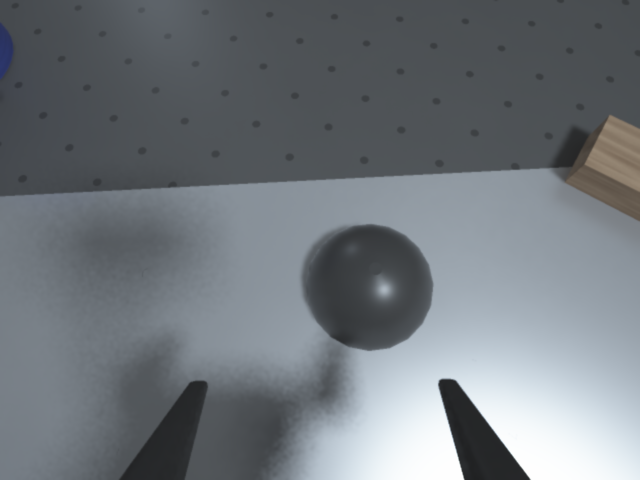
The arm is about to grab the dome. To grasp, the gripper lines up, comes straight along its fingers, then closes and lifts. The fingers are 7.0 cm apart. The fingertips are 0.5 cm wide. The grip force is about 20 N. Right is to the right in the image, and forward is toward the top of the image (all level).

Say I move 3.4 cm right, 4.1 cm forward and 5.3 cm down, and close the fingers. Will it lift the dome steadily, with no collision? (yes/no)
no

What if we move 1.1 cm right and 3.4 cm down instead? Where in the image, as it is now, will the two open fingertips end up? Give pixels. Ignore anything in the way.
(259, 388) and (445, 386)

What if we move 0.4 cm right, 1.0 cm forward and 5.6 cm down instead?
(250, 366) and (412, 364)
